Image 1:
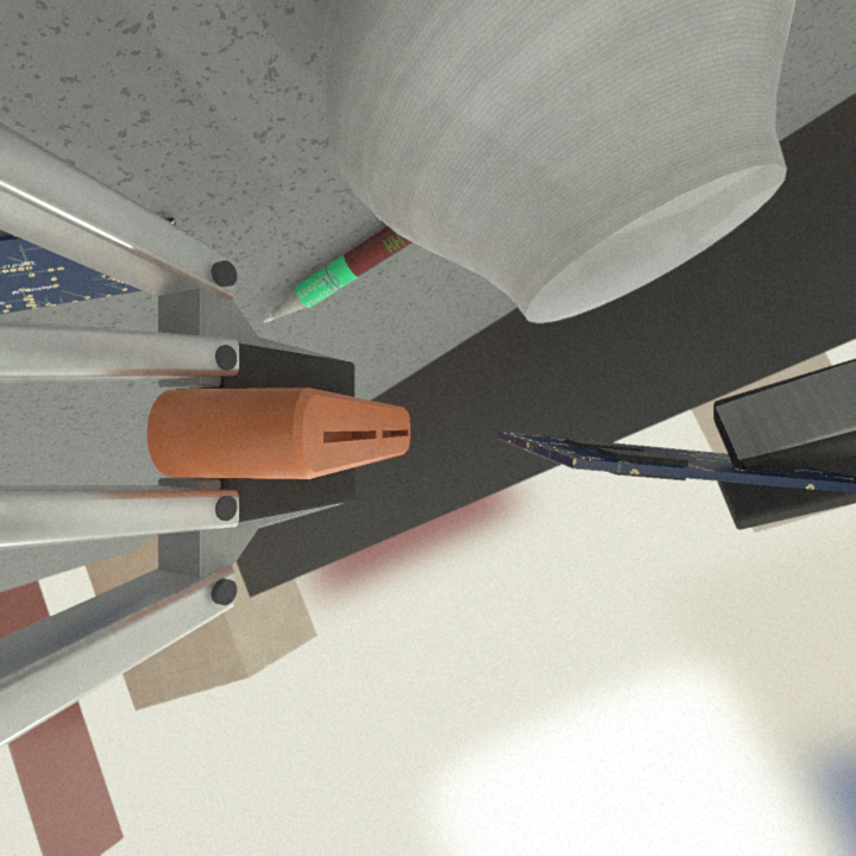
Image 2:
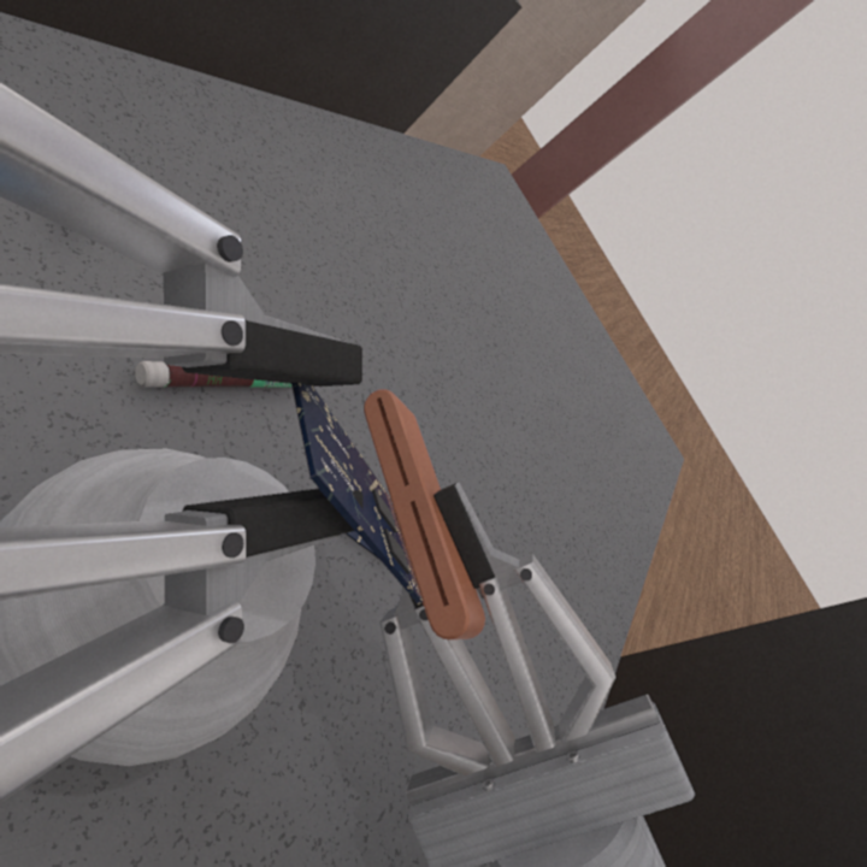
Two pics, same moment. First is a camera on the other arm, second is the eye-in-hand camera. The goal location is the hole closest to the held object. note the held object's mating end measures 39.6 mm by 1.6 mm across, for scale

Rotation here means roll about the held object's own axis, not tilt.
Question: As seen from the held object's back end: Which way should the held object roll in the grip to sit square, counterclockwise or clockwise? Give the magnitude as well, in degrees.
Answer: 32 deg clockwise
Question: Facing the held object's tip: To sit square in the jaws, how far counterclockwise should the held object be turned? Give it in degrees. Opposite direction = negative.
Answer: 32
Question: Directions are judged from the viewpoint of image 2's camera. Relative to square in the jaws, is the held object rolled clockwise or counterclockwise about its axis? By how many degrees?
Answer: 32 deg counterclockwise
